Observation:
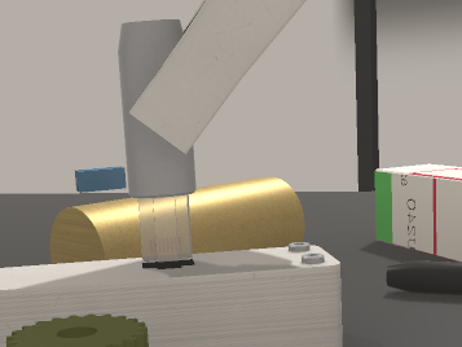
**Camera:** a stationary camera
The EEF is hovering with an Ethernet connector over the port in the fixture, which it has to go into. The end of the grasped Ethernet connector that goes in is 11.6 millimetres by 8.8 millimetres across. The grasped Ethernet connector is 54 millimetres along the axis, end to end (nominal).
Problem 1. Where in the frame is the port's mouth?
(168, 263)

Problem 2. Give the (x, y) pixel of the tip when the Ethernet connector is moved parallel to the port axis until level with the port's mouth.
(167, 263)

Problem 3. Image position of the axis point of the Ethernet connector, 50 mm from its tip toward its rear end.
(151, 40)

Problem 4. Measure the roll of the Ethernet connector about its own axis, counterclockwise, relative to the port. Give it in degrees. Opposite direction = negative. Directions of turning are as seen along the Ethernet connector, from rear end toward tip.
0

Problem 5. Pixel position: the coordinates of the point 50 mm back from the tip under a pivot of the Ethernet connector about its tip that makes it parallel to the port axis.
(152, 40)

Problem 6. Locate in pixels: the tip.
(167, 257)

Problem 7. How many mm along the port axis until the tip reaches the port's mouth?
1.6 mm

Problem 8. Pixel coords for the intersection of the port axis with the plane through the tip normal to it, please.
(167, 257)

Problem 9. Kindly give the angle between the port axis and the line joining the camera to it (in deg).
79 degrees

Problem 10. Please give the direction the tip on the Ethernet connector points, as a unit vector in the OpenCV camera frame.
[0.07, 0.98, 0.19]

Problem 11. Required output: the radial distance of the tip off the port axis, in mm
0.2 mm
